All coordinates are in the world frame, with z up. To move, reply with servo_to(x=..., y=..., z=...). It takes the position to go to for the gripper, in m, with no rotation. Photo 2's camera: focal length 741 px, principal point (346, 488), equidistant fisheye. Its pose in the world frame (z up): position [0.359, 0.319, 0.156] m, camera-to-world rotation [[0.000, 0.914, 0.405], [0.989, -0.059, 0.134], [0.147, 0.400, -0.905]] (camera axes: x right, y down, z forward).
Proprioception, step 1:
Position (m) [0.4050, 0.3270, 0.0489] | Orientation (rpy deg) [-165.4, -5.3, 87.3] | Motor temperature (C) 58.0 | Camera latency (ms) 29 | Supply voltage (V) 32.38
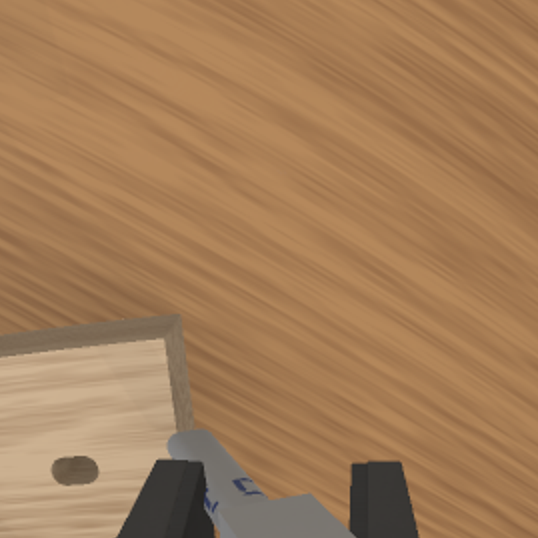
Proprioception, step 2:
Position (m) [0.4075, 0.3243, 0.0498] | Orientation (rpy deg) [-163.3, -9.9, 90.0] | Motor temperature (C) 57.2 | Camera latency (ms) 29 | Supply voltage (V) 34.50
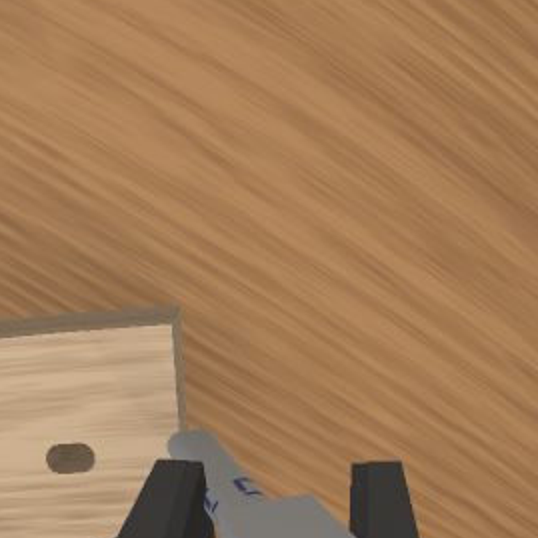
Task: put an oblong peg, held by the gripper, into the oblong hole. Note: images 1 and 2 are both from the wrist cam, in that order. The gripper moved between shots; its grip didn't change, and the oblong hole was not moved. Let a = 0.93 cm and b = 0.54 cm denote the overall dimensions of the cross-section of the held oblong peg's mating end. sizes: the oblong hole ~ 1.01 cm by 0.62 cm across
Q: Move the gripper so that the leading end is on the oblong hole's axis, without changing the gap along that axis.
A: servo_to(x=0.4095, y=0.3002, z=0.0498)
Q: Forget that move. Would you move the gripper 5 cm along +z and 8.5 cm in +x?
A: servo_to(x=0.4925, y=0.3243, z=0.0998)
